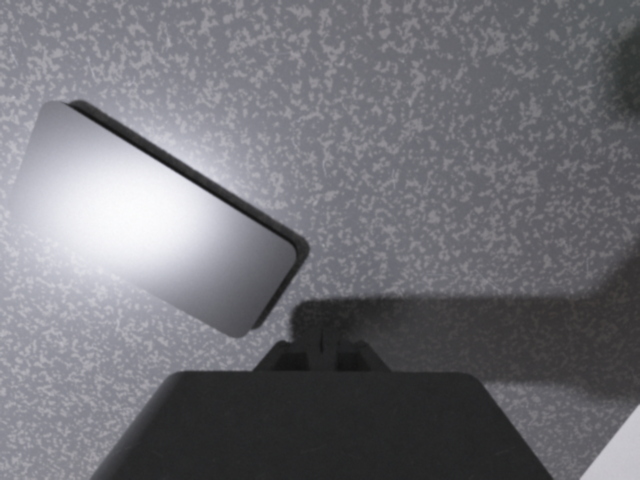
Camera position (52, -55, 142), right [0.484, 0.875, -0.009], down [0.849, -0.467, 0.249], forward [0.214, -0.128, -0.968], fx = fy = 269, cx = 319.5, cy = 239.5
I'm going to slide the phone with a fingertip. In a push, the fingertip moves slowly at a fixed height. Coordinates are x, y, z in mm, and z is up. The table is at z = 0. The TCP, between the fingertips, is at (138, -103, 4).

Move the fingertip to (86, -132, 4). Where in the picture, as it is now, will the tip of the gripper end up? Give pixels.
(231, 293)

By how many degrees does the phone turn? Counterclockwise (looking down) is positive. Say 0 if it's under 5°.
0
